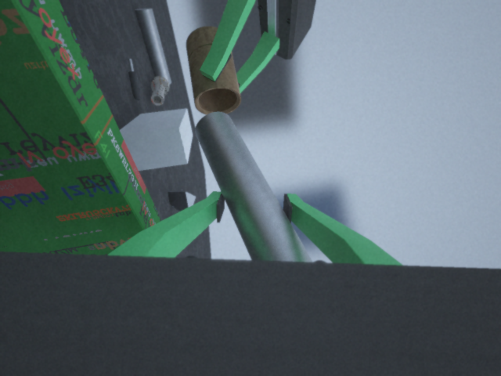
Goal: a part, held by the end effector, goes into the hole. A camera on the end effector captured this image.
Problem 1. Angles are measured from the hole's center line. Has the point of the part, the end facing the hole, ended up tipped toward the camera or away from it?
Away from it

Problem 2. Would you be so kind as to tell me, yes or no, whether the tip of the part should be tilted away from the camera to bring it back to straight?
No

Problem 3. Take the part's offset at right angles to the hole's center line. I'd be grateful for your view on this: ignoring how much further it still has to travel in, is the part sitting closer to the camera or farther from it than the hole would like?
closer

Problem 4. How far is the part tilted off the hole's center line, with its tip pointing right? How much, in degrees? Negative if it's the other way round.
-13

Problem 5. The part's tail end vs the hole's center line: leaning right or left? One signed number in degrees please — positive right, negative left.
+13
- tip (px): (213, 127)
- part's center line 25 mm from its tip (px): (225, 151)
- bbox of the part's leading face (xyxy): [195, 111, 231, 142]
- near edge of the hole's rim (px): (216, 90)
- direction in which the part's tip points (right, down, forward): [-0.41, -0.79, 0.46]
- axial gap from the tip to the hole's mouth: 27.7 mm
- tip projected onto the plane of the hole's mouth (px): (208, 96)
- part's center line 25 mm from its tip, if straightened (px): (218, 158)
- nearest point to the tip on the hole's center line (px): (223, 132)
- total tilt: 21°
